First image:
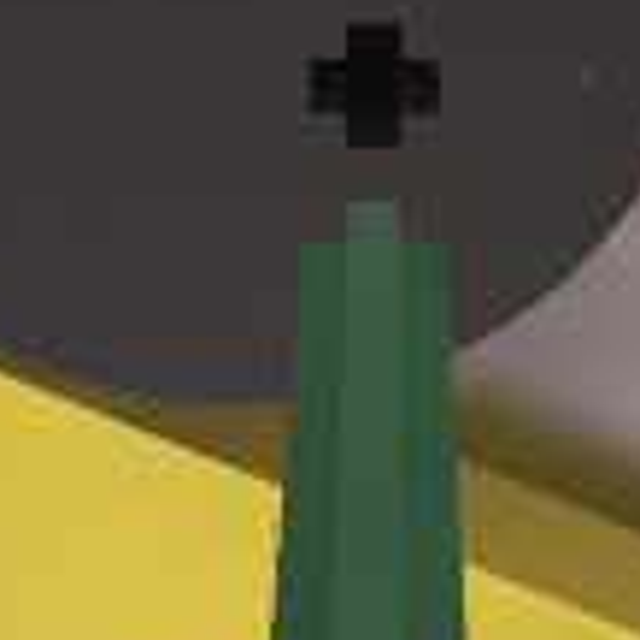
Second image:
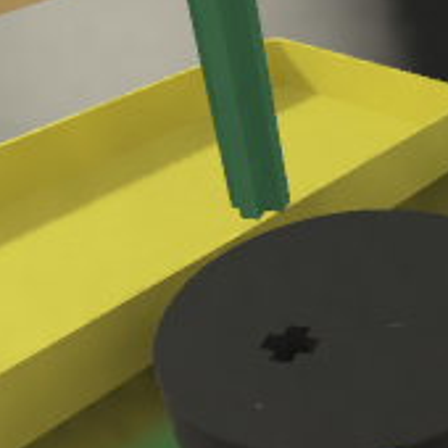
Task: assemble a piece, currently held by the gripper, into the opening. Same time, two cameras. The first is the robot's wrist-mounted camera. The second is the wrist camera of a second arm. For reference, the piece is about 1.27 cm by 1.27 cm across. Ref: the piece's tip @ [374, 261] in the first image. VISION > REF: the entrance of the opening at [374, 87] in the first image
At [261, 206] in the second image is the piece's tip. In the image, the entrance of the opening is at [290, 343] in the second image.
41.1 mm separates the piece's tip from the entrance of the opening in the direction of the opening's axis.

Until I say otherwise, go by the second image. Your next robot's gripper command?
It's lined up and straight, so push it straight in.
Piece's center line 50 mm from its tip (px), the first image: [369, 591]
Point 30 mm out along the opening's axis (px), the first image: [374, 205]
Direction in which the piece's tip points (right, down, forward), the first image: [-0.01, -0.44, 0.90]
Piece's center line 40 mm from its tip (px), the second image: [229, 39]
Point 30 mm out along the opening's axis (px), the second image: [270, 246]
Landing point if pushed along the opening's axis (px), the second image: [288, 343]
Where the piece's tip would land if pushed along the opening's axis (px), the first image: [374, 90]
